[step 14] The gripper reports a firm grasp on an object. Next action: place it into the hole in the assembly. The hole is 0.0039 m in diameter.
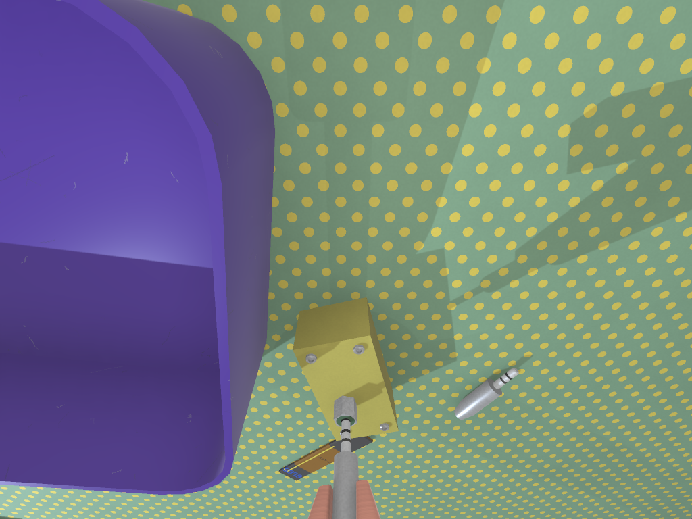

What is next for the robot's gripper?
It's lined up and straight, so guide it straight in.
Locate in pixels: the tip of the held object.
[345, 421]
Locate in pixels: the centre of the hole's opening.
[345, 421]
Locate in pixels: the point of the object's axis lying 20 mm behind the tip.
[346, 475]
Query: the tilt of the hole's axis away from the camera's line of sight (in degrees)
57
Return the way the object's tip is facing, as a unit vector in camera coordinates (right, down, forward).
[0.00, -0.52, 0.86]
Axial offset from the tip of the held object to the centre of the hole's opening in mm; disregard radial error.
0.2 mm
